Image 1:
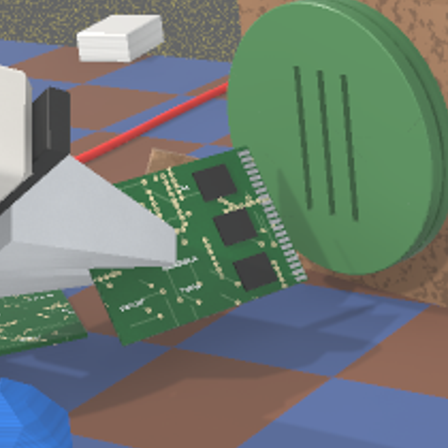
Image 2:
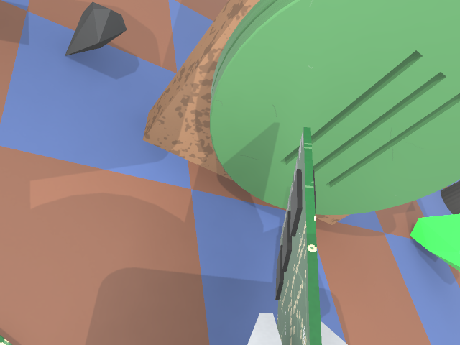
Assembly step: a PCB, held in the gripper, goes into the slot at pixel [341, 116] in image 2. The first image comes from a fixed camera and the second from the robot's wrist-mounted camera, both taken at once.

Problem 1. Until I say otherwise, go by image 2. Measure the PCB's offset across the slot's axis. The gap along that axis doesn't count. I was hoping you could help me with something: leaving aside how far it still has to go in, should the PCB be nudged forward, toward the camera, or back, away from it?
forward

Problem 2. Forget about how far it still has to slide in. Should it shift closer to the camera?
Yes

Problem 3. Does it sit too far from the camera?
Yes.

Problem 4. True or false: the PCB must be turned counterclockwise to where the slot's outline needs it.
False

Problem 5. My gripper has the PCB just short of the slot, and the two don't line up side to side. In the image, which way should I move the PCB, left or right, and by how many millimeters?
Right, 15.6 mm

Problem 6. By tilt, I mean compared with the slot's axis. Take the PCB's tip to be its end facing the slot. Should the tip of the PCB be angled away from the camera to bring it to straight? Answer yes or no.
no

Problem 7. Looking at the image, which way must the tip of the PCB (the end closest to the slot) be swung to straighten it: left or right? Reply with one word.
left
